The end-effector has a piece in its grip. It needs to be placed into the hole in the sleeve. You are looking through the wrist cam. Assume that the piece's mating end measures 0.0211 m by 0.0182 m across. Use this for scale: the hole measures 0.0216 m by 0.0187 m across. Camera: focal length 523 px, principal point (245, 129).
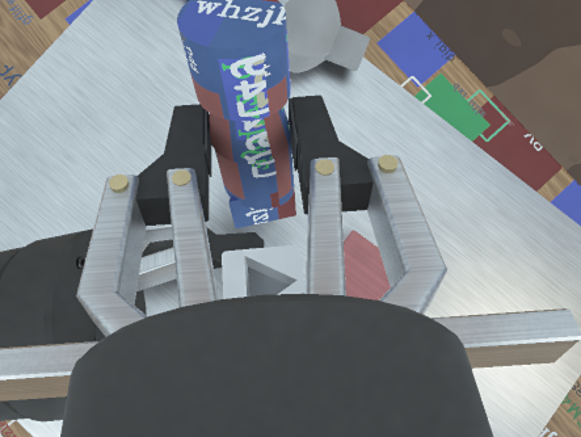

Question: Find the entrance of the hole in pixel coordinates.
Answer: (263, 283)
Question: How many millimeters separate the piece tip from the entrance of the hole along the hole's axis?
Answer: Can't tell exactly when looking along the axis: probably 10 to 31 mm. A look from the side would settle it.
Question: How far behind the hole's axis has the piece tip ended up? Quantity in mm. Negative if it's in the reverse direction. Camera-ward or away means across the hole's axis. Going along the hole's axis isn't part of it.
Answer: 19
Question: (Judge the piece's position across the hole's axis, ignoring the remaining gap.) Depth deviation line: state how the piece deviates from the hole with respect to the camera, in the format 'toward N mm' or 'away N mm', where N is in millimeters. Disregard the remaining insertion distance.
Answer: away 19 mm
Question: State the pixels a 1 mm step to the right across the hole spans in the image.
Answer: 2.8
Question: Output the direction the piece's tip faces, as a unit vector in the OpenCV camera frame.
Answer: [0.11, 0.64, 0.76]
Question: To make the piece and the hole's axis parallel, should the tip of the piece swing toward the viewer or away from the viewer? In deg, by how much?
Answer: 8.9 deg away
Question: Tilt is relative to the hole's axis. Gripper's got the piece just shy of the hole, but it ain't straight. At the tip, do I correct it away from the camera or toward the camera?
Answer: Away
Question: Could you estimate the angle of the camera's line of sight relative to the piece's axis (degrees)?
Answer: 31.5
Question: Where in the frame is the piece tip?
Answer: (262, 207)
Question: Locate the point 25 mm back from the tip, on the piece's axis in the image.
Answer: (255, 165)
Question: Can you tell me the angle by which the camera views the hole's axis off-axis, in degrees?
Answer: 14.9
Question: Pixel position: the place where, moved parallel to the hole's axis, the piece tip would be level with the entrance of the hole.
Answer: (266, 230)
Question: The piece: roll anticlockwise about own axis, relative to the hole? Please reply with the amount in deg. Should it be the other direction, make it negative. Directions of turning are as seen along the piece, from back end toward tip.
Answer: -22.5
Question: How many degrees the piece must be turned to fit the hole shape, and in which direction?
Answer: 22.5° counterclockwise
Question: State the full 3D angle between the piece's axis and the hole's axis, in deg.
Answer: 8.9
